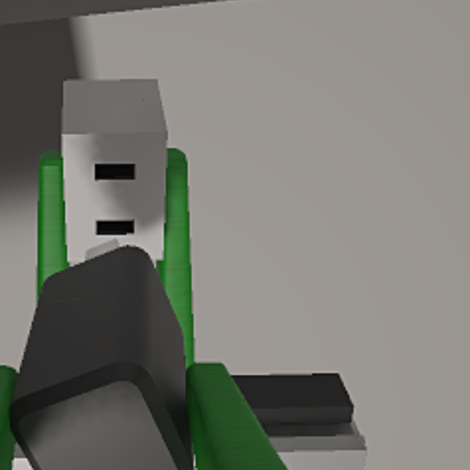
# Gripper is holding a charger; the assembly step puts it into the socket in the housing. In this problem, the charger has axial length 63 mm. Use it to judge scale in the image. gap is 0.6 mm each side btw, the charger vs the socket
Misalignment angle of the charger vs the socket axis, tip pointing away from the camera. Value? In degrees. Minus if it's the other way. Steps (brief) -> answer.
Tip at (116, 275)
50 mm back along its center line: (105, 405)
If it were straight, that would be at (127, 448)
The difference has a component of 41.5 px toward the camera
At about 5.07 px/mm, that's 41.5 / 5.07 = 8.2 mm
Its back end leans asin(8.2 / 50) = 9° that way, so its tip points away from the camera
=> 9
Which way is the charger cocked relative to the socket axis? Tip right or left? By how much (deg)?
Right, 3°
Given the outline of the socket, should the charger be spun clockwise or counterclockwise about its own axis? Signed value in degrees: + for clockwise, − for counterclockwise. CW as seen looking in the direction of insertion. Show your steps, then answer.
Across its tip, its midline runs from (101, 281) to (131, 269)
Matched to the socket, that would run from (100, 275) to (132, 275)
So it's rolled about 23° counterclockwise
=> 23
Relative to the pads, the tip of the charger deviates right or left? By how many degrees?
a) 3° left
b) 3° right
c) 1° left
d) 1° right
b
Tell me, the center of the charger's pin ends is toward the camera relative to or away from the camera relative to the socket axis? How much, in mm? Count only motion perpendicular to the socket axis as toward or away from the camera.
Away, 5.0 mm
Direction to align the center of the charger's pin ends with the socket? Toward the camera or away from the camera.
Toward
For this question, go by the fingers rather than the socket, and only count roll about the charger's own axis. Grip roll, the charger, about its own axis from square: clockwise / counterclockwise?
Counterclockwise
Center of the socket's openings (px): (115, 200)
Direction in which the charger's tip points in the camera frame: [0.04, -0.51, 0.86]
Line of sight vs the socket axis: 26°
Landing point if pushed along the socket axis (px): (112, 221)
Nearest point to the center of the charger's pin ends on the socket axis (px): (118, 252)
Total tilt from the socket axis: 10°
